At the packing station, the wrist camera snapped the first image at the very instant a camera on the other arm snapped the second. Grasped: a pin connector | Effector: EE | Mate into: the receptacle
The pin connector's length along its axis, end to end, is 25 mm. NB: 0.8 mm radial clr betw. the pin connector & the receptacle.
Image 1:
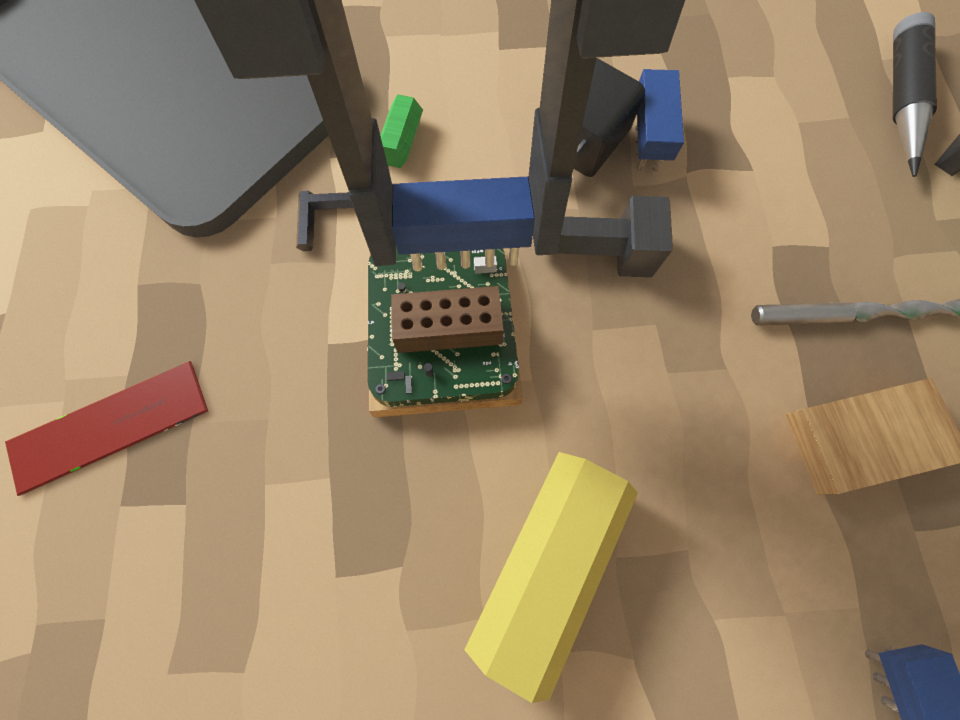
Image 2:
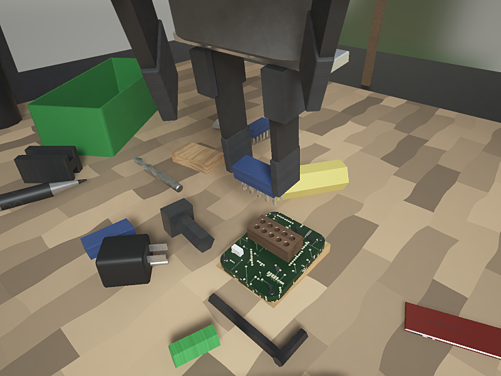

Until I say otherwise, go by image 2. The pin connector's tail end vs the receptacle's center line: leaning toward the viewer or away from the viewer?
Toward

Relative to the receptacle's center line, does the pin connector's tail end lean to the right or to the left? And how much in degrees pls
Left, 3°

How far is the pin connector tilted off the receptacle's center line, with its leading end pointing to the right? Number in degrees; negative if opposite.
3

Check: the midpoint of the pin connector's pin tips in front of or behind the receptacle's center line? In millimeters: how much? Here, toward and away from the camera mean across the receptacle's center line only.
Behind, 6.7 mm

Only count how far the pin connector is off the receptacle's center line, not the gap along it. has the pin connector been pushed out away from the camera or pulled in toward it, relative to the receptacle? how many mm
pushed out away from the camera, 6.7 mm
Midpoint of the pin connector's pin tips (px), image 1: x=465, y=255
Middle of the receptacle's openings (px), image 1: x=446, y=312
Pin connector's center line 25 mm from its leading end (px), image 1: x=462, y=201
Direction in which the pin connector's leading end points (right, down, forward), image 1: [0.01, 0.45, 0.89]
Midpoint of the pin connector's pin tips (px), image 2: x=262, y=193
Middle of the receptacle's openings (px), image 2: x=274, y=232
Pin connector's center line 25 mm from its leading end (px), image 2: x=258, y=169
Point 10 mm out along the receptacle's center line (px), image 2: x=273, y=224
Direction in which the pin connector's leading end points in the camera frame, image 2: [0.15, 0.73, 0.66]
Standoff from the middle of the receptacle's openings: 39.2 mm
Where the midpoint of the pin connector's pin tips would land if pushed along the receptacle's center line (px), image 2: x=266, y=227
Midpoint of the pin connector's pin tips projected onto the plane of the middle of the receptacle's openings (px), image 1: x=469, y=311
